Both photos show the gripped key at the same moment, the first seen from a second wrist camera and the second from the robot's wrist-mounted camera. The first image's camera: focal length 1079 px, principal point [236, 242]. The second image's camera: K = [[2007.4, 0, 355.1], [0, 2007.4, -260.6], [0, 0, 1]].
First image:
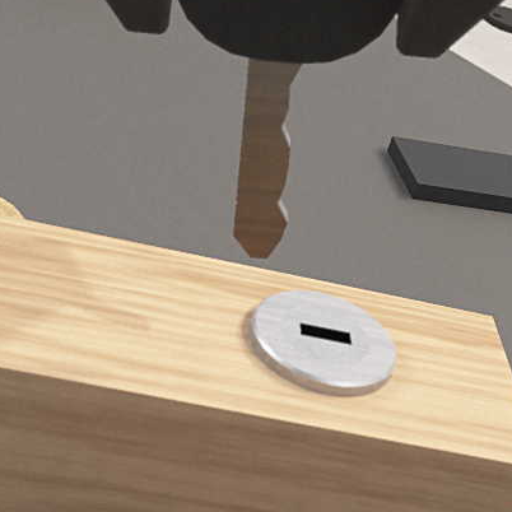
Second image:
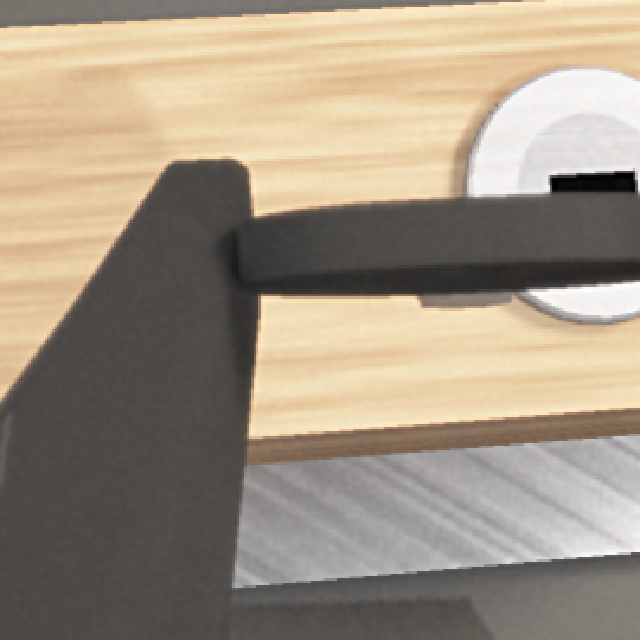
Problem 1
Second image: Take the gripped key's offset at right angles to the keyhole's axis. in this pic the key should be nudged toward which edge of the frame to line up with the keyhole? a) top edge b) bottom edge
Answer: a
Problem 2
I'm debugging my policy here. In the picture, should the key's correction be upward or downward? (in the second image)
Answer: Upward
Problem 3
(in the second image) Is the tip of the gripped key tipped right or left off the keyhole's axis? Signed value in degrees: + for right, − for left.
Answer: 10
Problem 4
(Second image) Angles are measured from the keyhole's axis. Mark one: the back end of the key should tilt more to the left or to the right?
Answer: right
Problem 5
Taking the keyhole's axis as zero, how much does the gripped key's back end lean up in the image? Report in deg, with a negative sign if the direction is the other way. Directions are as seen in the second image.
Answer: -4
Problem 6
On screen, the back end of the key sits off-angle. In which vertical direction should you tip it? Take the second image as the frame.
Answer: Up
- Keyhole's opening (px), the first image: [325, 334]
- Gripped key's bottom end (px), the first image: [258, 253]
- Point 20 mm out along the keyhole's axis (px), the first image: [370, 211]
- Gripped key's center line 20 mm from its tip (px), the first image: [274, 105]
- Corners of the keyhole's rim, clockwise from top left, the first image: [299, 322], [350, 333], [351, 345], [300, 335]
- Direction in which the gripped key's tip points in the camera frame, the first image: [-0.07, 0.81, 0.58]
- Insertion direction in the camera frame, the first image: [-0.24, 0.82, 0.52]
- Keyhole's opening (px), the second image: [594, 189]
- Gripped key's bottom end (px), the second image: [468, 293]
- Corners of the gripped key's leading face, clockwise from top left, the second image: [453, 278], [481, 277], [483, 307], [455, 309]
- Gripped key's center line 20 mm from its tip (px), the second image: [467, 273]
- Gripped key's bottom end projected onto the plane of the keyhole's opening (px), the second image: [434, 321]
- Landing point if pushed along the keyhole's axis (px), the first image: [226, 357]
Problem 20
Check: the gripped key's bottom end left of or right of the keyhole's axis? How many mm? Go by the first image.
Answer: Left, 11.4 mm
